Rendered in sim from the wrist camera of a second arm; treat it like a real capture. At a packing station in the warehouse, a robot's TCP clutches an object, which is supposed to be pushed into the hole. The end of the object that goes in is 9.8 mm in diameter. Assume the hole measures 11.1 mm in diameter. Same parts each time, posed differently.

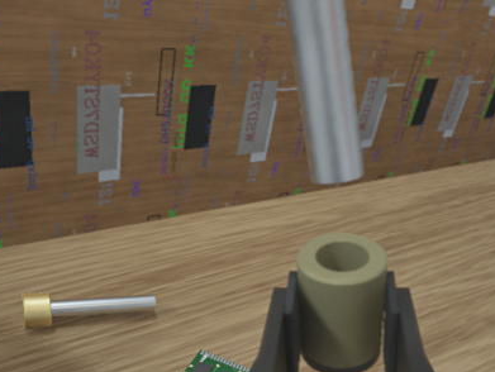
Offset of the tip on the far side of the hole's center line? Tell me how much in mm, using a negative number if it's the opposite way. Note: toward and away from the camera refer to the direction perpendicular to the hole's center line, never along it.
-0.8
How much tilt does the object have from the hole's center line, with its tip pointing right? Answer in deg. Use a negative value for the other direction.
8
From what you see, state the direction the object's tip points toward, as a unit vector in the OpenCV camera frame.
[0.13, 0.91, 0.39]
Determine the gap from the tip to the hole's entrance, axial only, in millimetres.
18.1

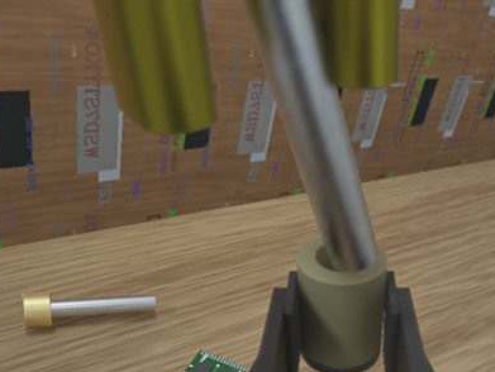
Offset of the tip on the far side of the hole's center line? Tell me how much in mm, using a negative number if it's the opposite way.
-3.3
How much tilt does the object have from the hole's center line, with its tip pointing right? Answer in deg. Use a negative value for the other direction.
14
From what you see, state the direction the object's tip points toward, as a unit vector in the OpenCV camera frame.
[0.22, 0.67, 0.71]
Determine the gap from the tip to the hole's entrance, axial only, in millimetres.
2.5

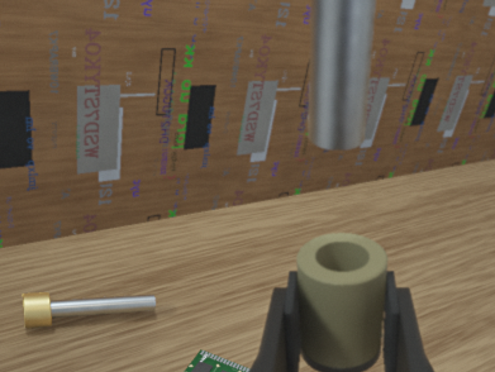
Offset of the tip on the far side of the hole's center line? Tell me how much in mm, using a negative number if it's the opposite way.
-1.6
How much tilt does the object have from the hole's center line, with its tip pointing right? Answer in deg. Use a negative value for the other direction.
-2
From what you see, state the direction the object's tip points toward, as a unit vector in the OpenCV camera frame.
[-0.06, 0.75, 0.66]
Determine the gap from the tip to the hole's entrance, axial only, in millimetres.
26.2
